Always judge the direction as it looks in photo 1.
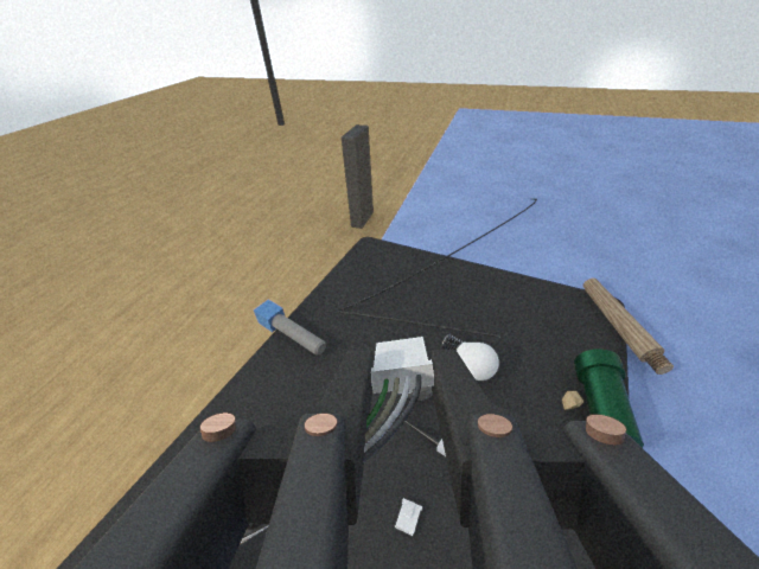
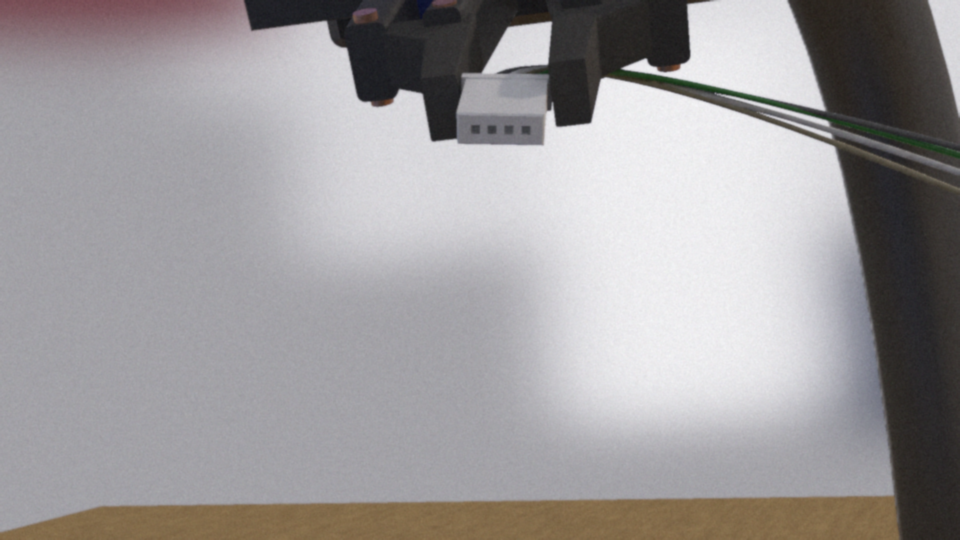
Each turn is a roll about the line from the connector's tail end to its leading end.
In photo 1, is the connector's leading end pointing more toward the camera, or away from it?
away
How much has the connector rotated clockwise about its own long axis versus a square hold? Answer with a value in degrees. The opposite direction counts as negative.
-8
